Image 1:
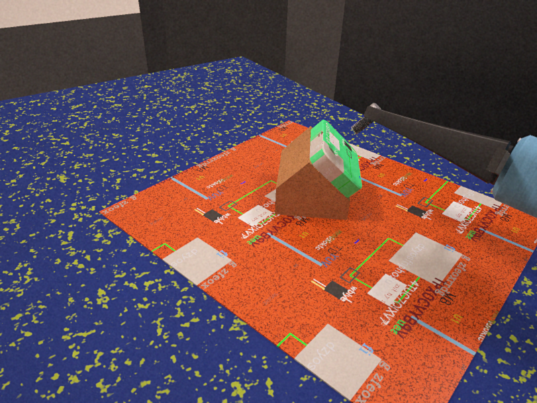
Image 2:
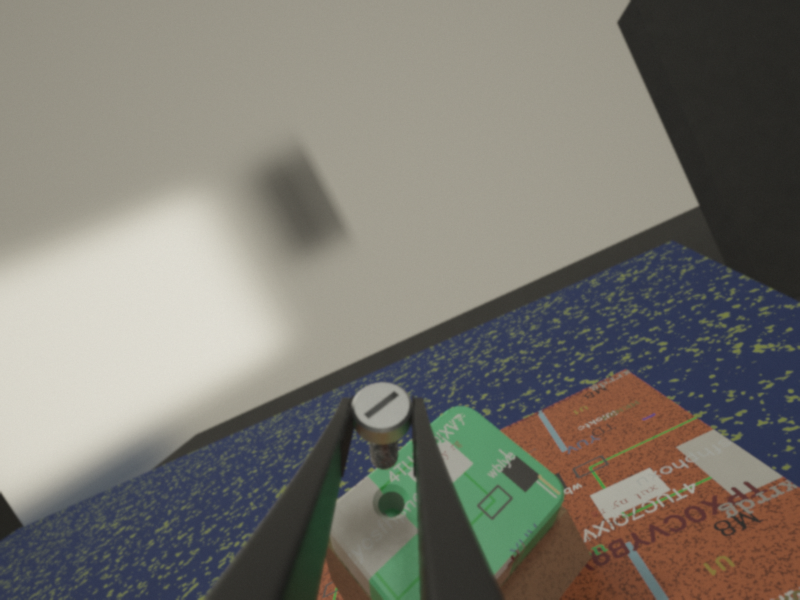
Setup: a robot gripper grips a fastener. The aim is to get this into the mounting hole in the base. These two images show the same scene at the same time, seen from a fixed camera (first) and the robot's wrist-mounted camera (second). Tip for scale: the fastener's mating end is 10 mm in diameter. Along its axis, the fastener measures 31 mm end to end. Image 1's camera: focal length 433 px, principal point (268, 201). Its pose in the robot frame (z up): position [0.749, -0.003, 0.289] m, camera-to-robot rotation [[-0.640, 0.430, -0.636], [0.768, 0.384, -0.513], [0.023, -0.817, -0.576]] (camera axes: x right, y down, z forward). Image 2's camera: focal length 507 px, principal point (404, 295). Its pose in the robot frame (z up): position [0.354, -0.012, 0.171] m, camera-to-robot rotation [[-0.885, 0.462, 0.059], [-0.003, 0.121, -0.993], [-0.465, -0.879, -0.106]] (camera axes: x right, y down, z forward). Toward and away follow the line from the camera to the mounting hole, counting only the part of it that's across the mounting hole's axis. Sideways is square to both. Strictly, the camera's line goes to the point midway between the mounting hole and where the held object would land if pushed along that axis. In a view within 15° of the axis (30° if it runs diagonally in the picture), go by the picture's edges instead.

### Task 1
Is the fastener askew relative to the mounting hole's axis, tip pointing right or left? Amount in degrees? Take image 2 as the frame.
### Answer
0°
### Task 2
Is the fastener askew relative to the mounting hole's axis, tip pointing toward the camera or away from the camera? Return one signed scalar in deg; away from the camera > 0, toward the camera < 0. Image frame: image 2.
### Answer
0
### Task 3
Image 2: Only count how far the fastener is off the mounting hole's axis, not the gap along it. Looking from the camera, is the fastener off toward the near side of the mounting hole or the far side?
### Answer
Far side
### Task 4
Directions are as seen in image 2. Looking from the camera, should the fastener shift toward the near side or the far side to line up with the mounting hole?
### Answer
Near side
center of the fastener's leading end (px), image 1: (354, 130)
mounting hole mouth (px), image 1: (333, 149)
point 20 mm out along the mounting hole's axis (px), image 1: (348, 137)
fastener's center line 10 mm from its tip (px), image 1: (362, 124)
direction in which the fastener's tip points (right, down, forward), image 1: [-0.70, 0.54, 0.47]
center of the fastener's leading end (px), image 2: (384, 457)
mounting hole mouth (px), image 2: (391, 501)
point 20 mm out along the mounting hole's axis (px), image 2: (390, 475)
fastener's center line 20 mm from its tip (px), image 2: (382, 424)
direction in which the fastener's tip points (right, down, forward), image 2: [0.00, 0.75, 0.66]
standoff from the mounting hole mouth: 28.9 mm
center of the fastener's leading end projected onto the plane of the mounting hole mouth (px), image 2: (386, 497)
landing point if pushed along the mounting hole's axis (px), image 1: (331, 148)
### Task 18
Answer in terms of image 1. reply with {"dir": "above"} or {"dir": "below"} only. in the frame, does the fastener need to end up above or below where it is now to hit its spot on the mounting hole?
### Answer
{"dir": "below"}
